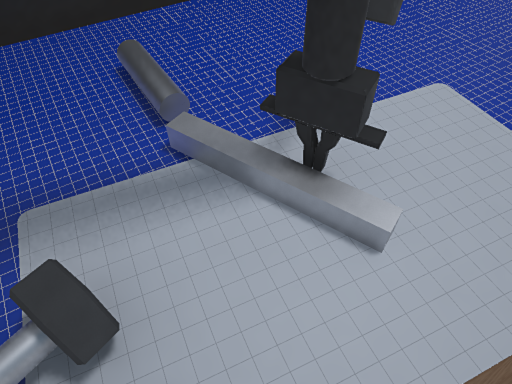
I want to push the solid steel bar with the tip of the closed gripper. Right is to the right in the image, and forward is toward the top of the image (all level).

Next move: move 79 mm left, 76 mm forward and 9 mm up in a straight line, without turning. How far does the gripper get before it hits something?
All the way
